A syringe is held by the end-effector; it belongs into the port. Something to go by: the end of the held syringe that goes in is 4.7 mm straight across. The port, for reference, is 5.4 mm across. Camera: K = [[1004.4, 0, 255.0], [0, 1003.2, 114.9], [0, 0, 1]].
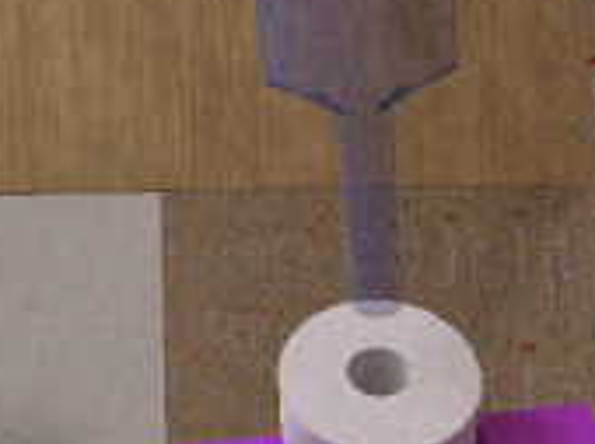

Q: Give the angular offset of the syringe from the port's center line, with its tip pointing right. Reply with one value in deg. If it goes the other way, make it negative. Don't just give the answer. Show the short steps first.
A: Tip at (378, 307)
20 mm back along its center line: (359, 66)
If it were straight, that would be at (384, 99)
The difference has a component of 27.5 px left
At about 13.84 px/mm, that's 27.5 / 13.84 = 2.0 mm
Its rear end leans asin(2.0 / 20) = 6° that way, so its tip points right
=> +6
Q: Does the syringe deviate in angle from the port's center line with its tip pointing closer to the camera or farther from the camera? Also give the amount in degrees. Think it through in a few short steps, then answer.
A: If it were straight, the syringe would be seen about 45° from end-on
It's seen about 64° from end-on
Its rear end leans 64 - 45 = 19° farther from the camera, so its tip points closer to the camera
=> 19° closer
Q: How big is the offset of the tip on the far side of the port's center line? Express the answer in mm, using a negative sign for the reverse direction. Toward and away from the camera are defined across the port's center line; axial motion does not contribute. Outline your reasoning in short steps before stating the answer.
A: Tip at (378, 307), port at (378, 371)
Gap along the axis ≈ 7.3 mm
Pushed straight in, it lands at (376, 369)
Its miss has a component of 1.4 px farther from the camera
Scale that way ≈ 9.03 px/mm
Offset = 1.4 / 9.03 = 0.2 mm
=> +0.2
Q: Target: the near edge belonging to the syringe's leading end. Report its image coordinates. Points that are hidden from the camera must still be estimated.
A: (376, 318)
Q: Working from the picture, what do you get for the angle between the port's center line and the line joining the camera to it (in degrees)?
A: 42
